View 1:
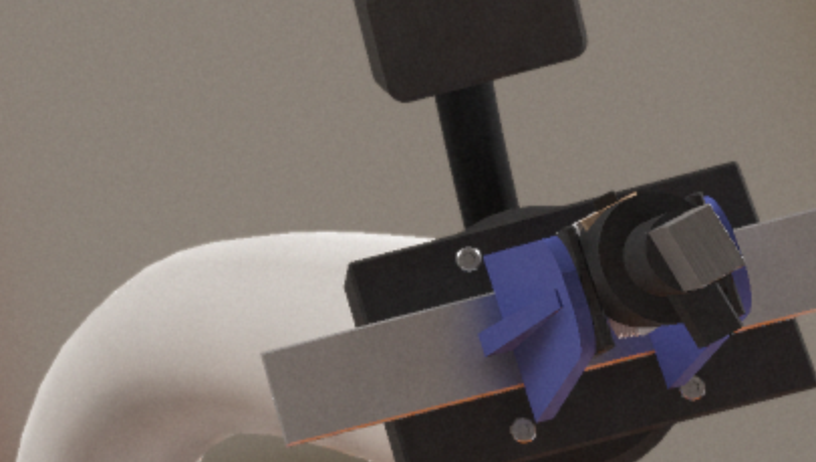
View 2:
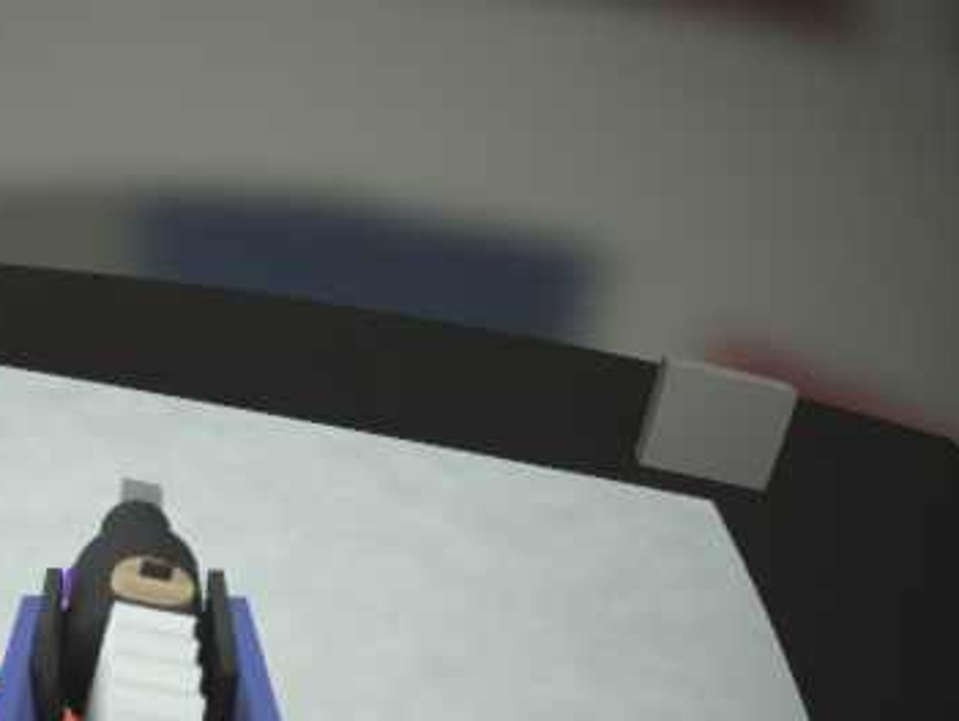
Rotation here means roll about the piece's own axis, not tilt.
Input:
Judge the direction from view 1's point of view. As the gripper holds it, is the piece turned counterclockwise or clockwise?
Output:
Counterclockwise
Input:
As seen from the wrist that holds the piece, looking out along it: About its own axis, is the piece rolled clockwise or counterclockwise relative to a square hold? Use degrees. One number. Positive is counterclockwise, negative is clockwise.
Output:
-13
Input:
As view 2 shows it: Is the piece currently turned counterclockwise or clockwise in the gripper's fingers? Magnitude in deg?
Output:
13° clockwise
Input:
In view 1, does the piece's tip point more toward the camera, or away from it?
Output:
Toward
